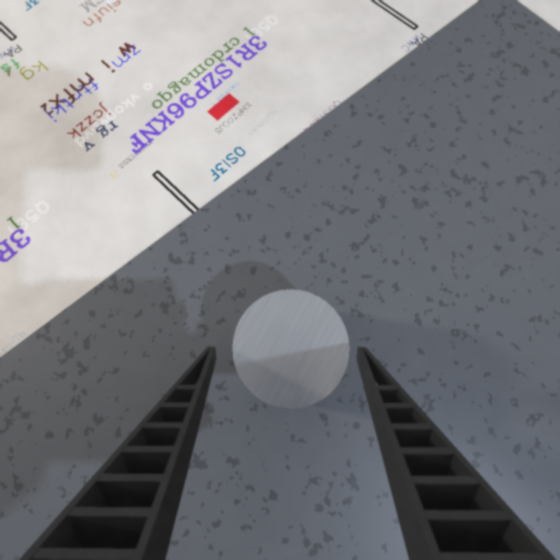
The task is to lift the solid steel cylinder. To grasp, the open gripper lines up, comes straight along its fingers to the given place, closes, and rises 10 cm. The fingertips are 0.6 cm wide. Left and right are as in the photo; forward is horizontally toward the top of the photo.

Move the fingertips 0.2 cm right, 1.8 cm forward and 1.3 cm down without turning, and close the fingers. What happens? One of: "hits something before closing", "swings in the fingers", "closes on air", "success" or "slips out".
success
